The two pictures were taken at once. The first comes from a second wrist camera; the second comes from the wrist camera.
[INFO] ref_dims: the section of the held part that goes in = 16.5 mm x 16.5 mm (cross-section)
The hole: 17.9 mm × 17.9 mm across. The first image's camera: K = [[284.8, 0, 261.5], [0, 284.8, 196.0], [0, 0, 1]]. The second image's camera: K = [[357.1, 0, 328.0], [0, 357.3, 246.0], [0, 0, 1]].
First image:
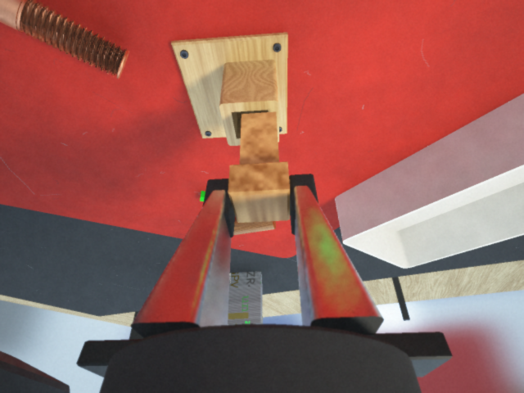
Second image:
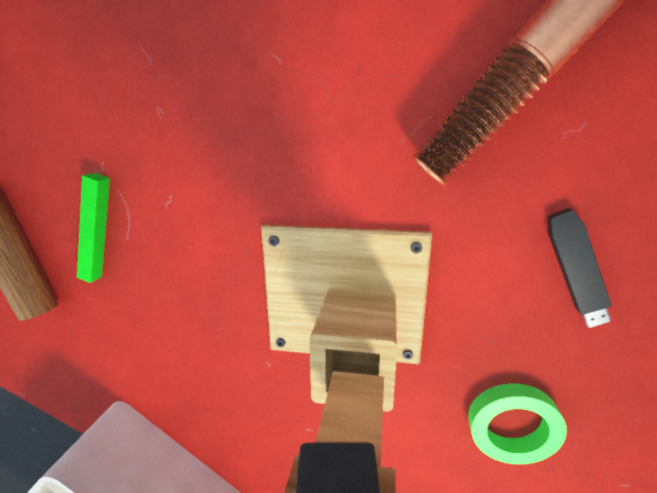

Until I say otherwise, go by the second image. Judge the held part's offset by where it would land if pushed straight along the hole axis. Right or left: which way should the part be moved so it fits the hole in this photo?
left
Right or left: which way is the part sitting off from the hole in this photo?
right
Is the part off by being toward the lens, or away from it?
Away from the lens, 4.5 mm.
